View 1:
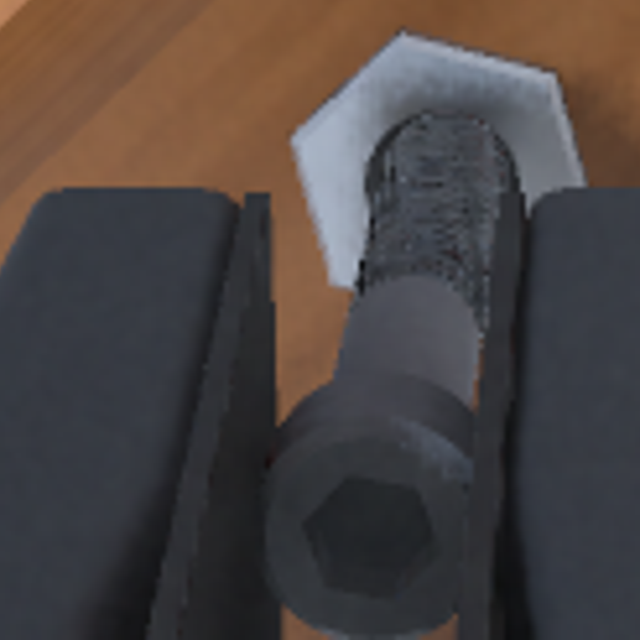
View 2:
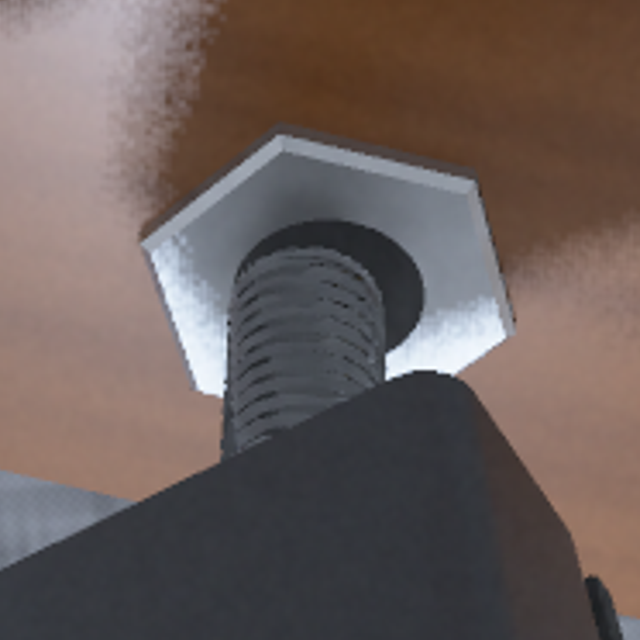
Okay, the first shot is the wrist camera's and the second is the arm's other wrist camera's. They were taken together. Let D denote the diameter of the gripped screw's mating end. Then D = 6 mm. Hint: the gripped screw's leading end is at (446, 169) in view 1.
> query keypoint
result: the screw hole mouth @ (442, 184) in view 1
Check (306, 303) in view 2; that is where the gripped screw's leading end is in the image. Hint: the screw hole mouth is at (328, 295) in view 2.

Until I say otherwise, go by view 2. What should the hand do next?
Shift the gripped screw 0.08 cm right. Then guide it straight in.

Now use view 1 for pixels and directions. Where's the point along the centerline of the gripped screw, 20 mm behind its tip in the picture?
(406, 365)

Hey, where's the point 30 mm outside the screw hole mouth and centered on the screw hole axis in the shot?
(381, 509)

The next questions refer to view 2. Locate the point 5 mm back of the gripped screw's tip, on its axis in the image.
(305, 392)

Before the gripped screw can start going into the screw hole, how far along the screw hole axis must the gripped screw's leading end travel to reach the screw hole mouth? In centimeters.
0.02 cm

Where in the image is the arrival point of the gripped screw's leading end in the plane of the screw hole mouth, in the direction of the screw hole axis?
(306, 299)

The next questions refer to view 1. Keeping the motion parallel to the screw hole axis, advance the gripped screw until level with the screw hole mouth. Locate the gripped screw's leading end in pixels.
(446, 167)
